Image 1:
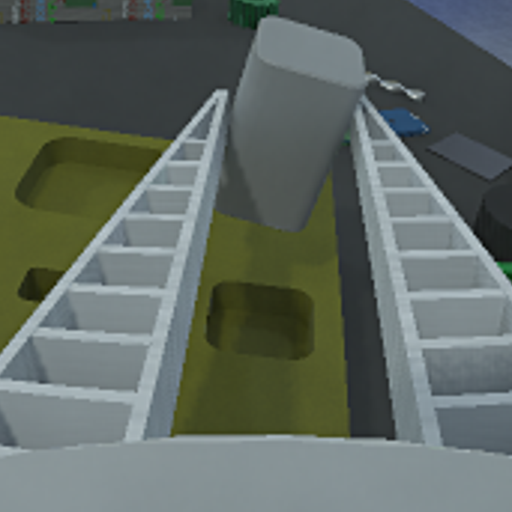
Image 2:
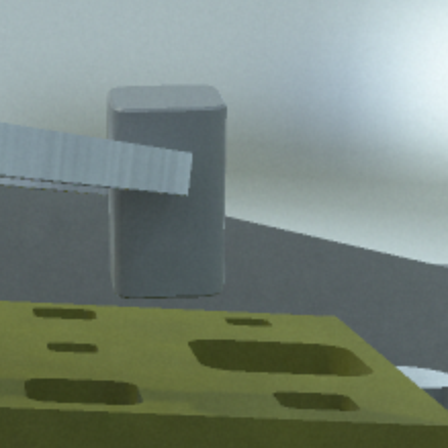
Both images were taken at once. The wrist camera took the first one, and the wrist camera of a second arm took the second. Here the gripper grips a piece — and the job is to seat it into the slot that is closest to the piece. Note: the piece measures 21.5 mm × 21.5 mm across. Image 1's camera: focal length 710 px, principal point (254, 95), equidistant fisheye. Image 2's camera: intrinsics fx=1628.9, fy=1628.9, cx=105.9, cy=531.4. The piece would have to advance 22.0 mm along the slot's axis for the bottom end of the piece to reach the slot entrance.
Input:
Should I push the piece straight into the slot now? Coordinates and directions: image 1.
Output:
Not yet. Swing the piece's rear end 10 deg to the left and 4 deg away from the viewer, pivoting on its leading end. Move the piece 5 mm to the right and 15 mm toward the viewer. Then slide it straight in.
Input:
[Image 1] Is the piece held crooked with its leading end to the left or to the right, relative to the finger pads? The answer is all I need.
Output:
left
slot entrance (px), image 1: (261, 318)
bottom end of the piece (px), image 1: (258, 193)
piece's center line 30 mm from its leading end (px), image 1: (302, 76)
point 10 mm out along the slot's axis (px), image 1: (267, 283)
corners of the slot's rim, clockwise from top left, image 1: (213, 278), (313, 290), (315, 362), (202, 348)
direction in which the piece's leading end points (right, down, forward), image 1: [-0.28, 0.83, 0.48]
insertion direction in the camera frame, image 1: [-0.12, 0.90, 0.42]
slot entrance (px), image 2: (82, 391)
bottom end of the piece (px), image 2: (165, 281)
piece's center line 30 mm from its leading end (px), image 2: (165, 130)
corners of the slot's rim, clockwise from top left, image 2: (24, 377), (135, 381), (145, 406), (25, 401)
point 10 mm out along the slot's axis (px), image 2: (85, 341)
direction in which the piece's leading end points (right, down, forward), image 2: [0.01, 0.89, 0.45]
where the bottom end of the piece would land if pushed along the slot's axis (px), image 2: (158, 390)
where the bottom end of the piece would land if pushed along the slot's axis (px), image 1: (246, 271)
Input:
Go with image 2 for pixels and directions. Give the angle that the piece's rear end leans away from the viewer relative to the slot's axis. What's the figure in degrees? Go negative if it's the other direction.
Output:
-10
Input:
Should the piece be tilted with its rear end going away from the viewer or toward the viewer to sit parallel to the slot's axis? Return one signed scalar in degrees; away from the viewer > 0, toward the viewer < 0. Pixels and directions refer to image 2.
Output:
10
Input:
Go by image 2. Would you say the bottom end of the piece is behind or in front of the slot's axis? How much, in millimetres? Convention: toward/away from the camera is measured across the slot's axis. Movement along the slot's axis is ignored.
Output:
behind, 5 mm
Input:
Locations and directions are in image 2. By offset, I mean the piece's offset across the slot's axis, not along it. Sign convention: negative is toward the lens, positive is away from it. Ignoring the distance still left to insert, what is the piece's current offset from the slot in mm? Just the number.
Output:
5
